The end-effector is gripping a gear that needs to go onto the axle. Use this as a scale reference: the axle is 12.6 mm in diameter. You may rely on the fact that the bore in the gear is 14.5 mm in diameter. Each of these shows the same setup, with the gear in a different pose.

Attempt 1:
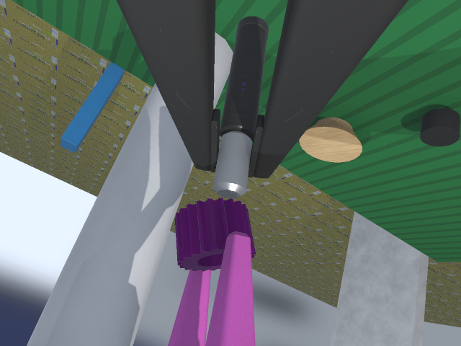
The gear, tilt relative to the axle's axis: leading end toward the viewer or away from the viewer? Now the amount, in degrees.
7 degrees away

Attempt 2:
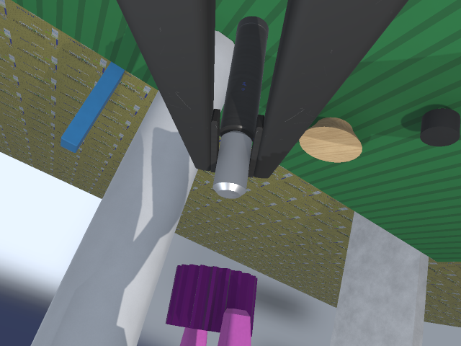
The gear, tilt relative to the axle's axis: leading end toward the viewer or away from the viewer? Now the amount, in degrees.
0 degrees

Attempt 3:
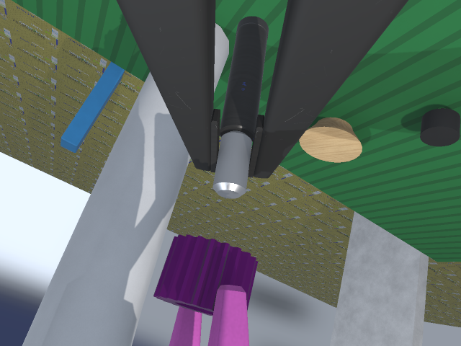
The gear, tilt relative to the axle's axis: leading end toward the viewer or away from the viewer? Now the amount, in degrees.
2 degrees away

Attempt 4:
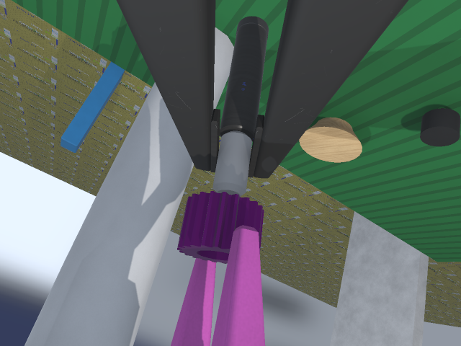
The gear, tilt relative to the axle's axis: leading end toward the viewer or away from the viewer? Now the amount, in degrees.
0 degrees

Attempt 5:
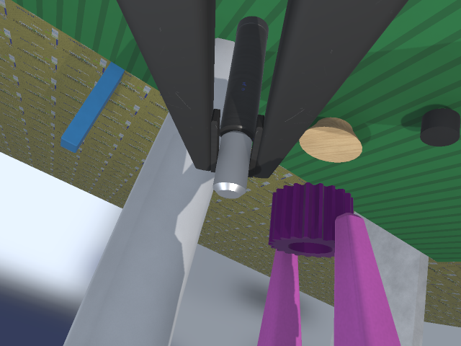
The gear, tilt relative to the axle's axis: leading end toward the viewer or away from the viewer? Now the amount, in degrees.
0 degrees

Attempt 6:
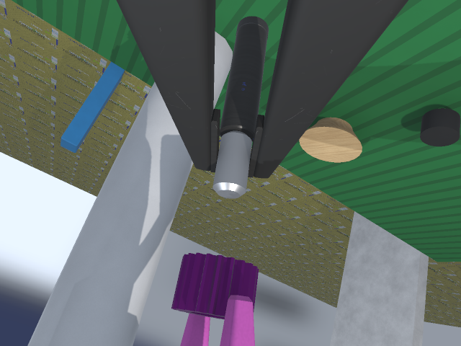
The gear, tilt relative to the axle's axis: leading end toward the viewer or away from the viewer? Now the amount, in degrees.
1 degree away

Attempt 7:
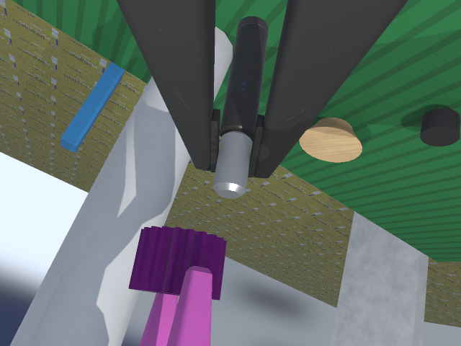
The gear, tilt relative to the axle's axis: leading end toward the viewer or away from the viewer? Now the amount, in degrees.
3 degrees toward

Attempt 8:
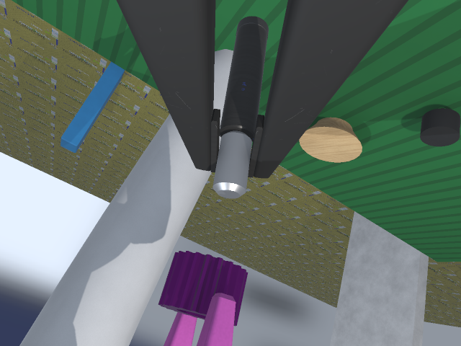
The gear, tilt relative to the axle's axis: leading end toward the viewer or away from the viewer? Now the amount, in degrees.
3 degrees away
